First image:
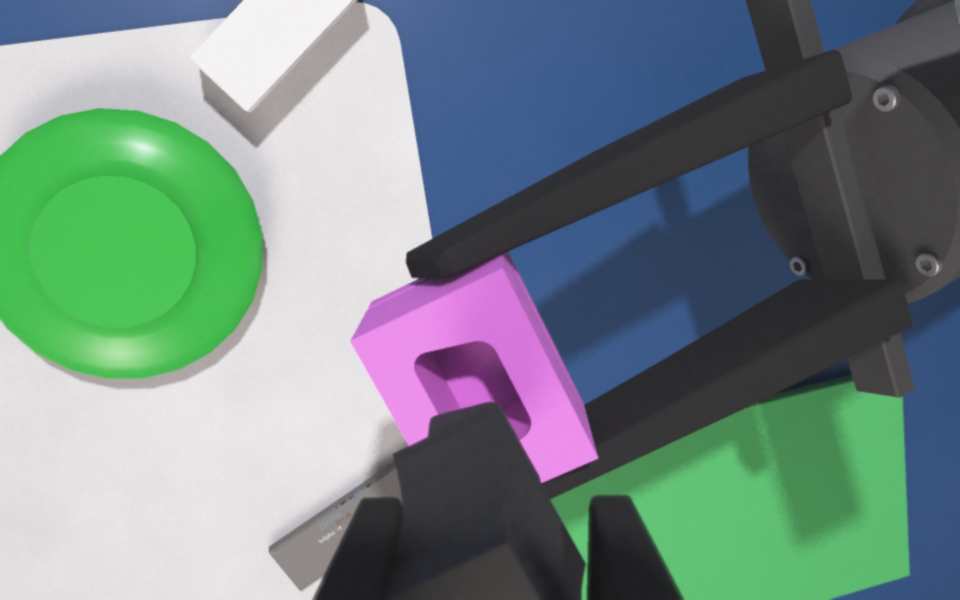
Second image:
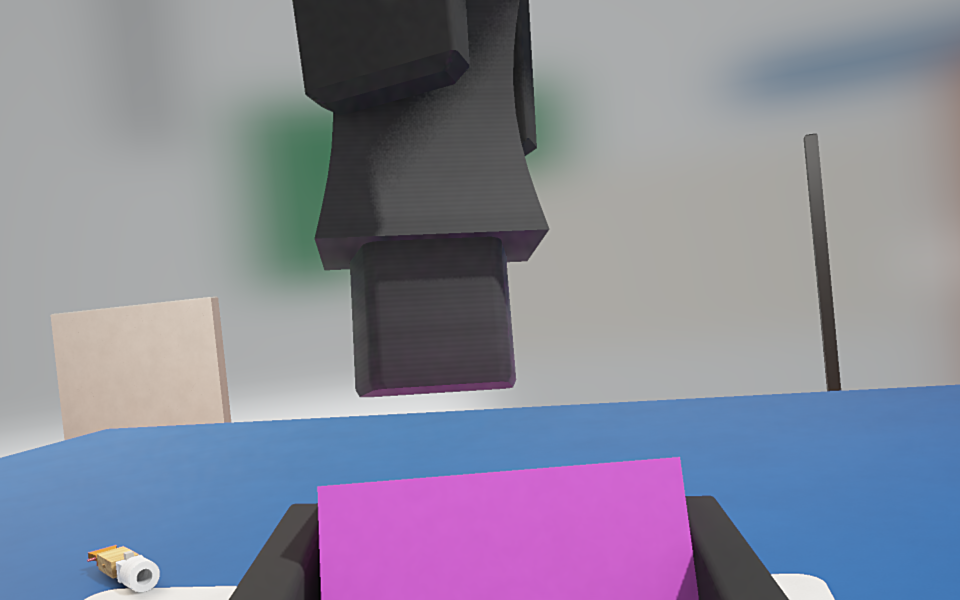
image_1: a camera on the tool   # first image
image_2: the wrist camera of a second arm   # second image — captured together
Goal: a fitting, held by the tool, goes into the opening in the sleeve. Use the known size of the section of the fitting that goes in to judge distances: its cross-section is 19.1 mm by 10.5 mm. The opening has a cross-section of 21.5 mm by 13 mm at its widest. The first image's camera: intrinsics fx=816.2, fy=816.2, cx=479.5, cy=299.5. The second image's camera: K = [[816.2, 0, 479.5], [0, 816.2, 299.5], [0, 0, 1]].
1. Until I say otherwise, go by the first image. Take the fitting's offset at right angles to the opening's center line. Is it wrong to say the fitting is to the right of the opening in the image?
No
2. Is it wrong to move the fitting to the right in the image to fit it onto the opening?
Yes
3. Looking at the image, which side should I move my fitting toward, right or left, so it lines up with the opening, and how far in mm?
Left, 2.2 mm
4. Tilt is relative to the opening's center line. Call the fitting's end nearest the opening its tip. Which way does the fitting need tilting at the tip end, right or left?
Right
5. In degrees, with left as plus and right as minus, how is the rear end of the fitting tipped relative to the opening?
-2°
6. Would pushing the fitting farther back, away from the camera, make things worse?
Yes
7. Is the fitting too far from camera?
Yes
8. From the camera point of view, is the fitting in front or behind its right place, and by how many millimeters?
Behind, 4.4 mm
